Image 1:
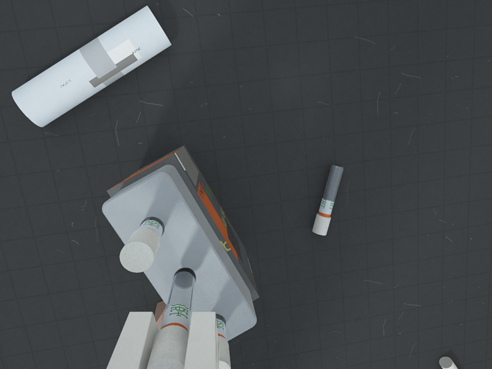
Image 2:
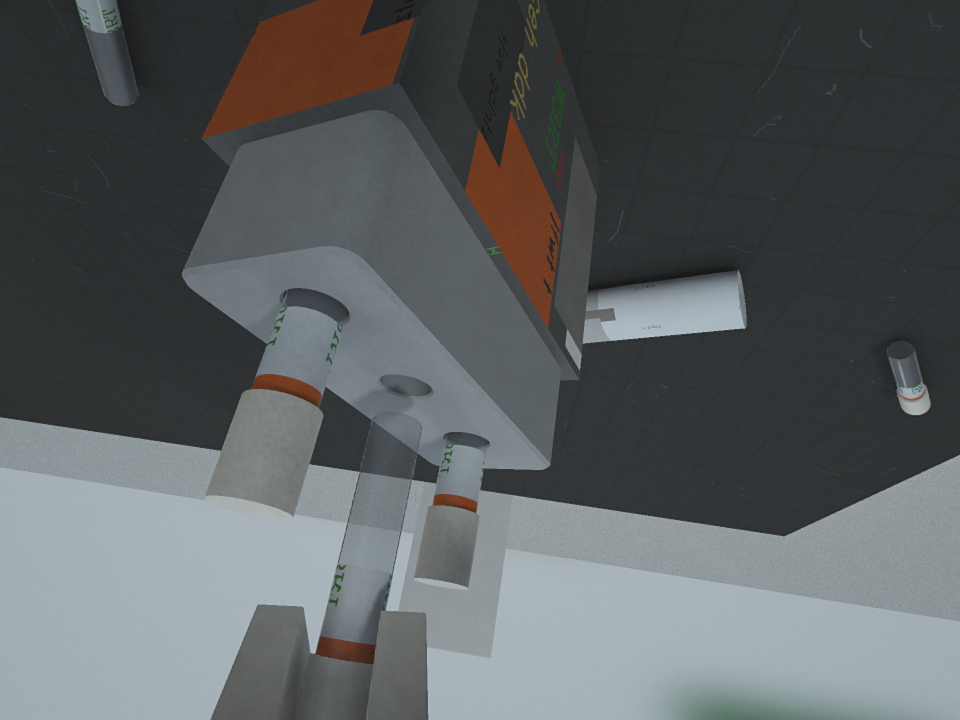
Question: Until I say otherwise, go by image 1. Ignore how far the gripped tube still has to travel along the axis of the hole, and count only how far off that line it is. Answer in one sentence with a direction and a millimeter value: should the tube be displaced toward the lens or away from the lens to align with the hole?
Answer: It should be displaced 2 mm away from the lens.
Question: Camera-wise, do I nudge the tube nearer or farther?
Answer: farther
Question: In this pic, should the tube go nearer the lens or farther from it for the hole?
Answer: Farther
